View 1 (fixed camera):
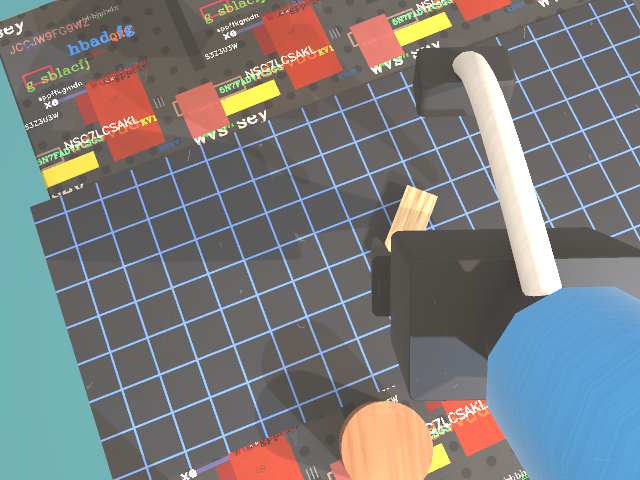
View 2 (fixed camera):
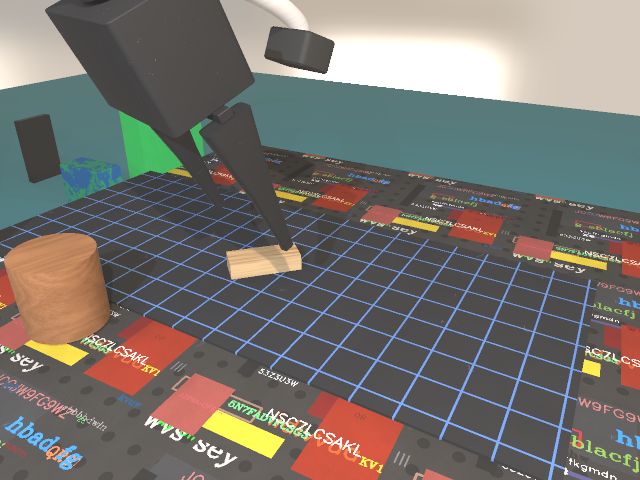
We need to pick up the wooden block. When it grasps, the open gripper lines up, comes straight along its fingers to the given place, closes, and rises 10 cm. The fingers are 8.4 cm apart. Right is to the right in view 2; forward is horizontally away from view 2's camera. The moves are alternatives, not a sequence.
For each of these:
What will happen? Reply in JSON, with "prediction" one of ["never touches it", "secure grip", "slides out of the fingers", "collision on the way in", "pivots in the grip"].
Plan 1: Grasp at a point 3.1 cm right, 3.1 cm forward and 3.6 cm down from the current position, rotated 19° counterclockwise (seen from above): {"prediction": "never touches it"}
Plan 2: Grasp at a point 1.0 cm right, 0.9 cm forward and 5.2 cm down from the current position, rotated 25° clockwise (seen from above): {"prediction": "collision on the way in"}
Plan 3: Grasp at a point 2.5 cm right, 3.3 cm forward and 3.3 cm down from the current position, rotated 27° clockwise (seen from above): {"prediction": "never touches it"}
